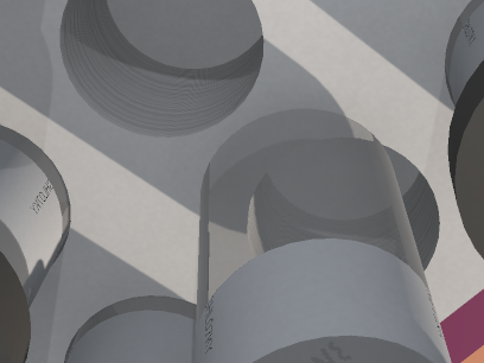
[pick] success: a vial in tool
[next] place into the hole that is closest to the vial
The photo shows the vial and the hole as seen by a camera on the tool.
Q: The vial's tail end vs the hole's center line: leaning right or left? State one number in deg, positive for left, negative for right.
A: -7
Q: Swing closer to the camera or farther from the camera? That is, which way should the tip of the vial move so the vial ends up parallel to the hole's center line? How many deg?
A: 6° farther
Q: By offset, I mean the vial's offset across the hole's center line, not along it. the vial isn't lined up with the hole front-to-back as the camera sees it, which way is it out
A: forward, toward the camera
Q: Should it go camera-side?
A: No.
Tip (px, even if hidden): [298, 190]
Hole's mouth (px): [343, 226]
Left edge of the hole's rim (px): [247, 223]
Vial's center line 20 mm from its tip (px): [311, 291]
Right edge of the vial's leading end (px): [384, 187]
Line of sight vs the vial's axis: 34°
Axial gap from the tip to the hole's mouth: 4 mm
